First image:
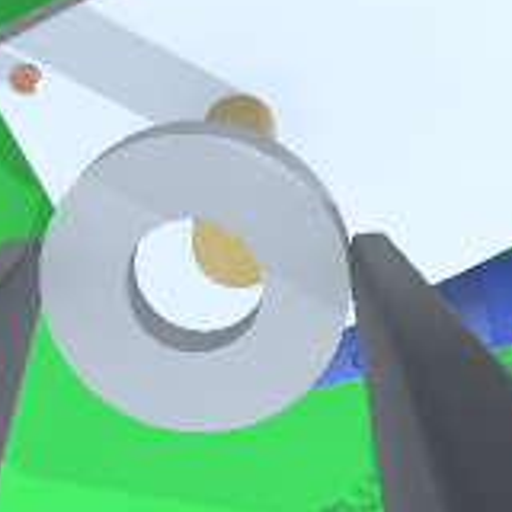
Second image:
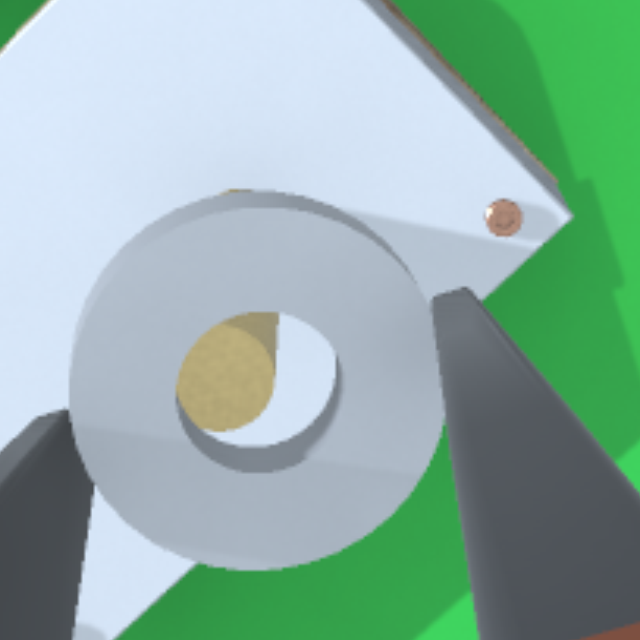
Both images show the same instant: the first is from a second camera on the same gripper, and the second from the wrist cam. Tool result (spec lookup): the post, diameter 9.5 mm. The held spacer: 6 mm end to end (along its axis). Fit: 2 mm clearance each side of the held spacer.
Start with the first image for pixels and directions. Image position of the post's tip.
[238, 244]

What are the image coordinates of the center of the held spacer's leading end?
[201, 266]

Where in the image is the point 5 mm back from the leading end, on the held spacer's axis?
[194, 282]

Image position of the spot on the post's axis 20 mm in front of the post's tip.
[237, 313]

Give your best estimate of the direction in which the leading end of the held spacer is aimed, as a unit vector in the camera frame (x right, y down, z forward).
[0.10, -0.24, 0.97]

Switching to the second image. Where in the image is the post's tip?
[218, 378]

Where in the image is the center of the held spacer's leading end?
[254, 369]

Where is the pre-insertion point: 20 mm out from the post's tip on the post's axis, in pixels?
[205, 466]

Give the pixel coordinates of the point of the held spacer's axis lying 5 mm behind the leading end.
[259, 388]

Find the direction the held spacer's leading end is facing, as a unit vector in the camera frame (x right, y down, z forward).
[-0.12, -0.25, 0.96]

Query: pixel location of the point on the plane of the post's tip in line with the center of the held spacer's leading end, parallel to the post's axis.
[256, 354]

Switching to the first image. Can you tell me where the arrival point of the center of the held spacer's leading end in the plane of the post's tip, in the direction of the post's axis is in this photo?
[202, 254]

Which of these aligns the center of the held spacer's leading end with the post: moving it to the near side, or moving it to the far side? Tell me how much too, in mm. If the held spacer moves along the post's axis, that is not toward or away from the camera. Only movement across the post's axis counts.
1.3 mm to the near side

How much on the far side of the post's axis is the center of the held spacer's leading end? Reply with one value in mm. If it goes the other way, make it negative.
1.3

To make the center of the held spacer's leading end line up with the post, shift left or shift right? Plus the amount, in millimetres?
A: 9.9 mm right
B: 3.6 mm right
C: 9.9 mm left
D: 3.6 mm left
B
